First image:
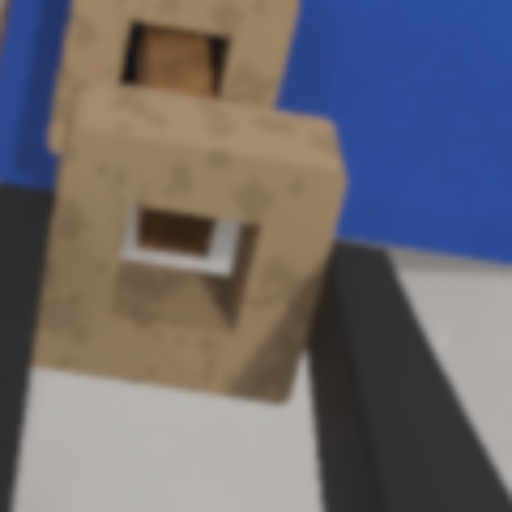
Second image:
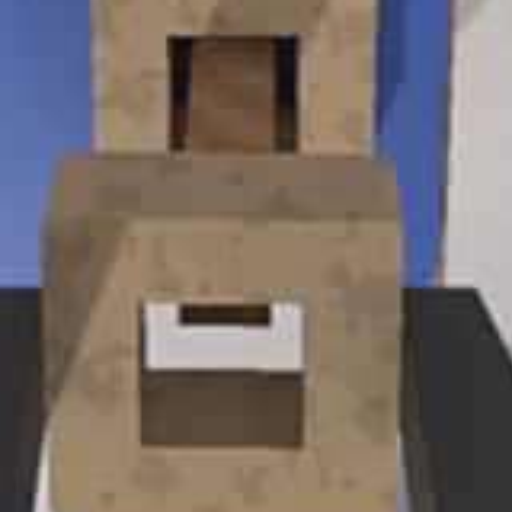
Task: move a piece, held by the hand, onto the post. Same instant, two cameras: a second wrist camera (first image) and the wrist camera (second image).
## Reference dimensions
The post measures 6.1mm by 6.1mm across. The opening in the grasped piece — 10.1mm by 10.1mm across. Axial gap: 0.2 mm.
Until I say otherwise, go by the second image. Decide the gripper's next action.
It's lined up and straight, so slide it straight on.
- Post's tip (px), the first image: [178, 222]
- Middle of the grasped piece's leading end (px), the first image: [181, 212]
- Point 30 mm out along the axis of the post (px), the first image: [189, 462]
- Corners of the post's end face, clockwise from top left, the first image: [149, 183], [222, 195], [207, 259], [135, 248]
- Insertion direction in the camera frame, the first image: [-0.03, -0.32, 0.95]
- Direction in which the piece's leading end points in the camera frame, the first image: [-0.02, -0.32, 0.95]
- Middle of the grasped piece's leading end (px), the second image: [224, 300]
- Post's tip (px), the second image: [224, 285]
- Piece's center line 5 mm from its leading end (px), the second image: [222, 343]
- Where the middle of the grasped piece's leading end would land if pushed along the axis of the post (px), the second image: [224, 298]
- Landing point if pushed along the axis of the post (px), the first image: [181, 211]
